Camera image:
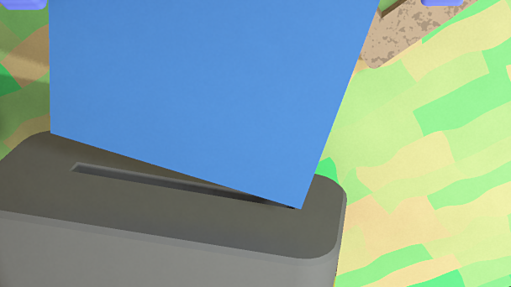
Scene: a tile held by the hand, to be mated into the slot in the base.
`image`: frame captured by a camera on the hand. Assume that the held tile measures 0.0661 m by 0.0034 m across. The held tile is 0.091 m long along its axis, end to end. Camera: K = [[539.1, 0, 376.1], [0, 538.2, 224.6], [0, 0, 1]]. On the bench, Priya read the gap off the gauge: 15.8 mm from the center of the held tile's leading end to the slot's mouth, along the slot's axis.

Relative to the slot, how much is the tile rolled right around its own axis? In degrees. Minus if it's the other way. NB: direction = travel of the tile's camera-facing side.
1

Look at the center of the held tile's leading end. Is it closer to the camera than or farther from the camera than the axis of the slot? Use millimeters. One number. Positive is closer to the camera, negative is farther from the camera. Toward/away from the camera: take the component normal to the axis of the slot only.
14.7

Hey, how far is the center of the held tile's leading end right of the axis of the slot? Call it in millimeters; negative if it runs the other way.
-0.6

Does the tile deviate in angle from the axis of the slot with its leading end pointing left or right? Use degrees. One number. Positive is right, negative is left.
-9

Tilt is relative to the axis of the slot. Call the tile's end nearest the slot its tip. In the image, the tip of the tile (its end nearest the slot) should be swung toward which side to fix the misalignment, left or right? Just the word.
right

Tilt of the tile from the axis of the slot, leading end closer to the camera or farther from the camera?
Farther

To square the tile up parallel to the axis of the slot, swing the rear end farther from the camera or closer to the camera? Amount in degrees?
Farther, 5°
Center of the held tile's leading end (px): [183, 169]
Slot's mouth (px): [186, 185]
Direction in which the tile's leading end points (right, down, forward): [-0.36, 0.70, 0.62]
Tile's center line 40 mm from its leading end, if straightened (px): [177, 22]
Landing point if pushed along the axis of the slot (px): [185, 215]
